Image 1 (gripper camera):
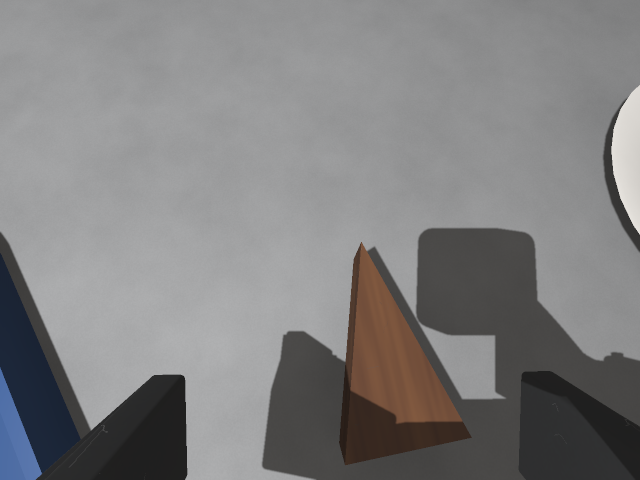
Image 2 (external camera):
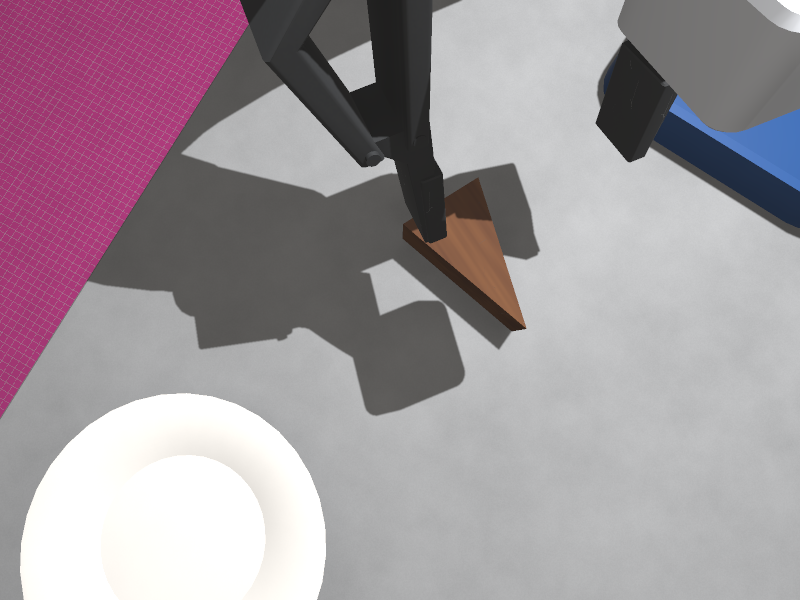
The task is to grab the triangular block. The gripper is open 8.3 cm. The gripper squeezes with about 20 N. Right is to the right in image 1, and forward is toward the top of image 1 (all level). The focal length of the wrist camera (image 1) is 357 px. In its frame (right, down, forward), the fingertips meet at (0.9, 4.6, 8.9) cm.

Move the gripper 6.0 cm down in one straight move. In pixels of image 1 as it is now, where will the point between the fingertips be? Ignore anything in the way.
(338, 394)

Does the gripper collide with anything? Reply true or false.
true
